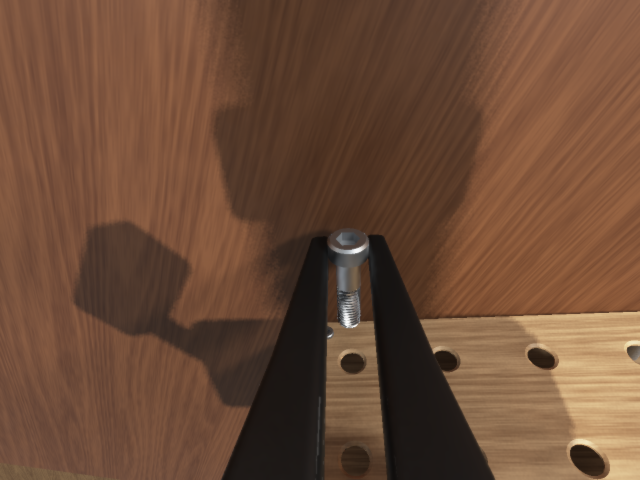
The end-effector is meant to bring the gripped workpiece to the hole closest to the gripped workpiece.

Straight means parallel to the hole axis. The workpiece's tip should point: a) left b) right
b
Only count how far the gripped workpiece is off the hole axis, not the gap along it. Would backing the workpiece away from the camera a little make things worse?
Yes
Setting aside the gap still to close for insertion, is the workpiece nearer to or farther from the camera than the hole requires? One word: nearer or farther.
farther
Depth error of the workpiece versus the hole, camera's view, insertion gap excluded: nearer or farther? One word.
farther
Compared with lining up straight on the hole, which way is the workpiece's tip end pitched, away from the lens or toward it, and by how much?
Toward the lens, 3.5°
